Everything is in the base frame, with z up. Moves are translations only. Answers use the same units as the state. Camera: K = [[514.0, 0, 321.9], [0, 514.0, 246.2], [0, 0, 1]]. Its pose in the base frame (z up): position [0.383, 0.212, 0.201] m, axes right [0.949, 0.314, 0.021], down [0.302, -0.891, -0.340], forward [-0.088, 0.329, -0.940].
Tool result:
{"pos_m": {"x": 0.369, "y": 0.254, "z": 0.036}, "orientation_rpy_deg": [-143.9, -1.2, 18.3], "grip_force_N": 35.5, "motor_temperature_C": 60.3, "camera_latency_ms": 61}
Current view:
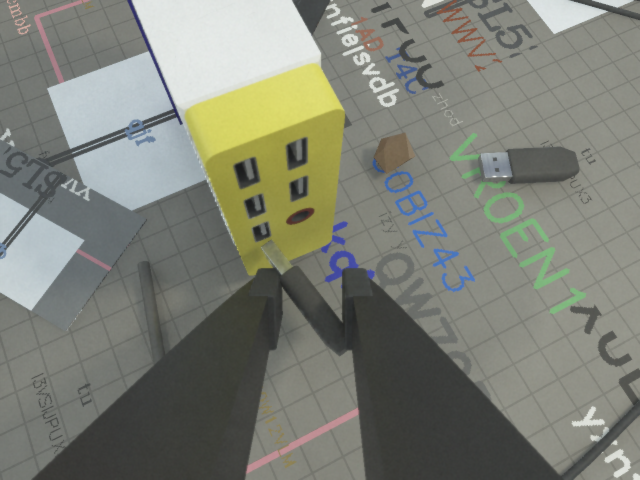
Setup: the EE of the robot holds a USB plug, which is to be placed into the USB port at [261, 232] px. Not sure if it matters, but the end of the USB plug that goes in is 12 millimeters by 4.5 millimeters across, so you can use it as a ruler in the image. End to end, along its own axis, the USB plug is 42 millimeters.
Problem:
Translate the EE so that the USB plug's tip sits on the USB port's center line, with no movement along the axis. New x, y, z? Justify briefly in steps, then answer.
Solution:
Now at {"x": 0.369, "y": 0.254, "z": 0.036}
Move by {"x": 0.000, "y": 0.000, "z": 0.010}
x: 0.369 + 0.000 = 0.369
y: 0.254 + 0.000 = 0.254
z: 0.036 + 0.010 = 0.046
So: {"x": 0.369, "y": 0.254, "z": 0.046}

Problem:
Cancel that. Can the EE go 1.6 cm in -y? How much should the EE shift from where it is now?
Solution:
{"x": 0.000, "y": -0.016, "z": 0.000}
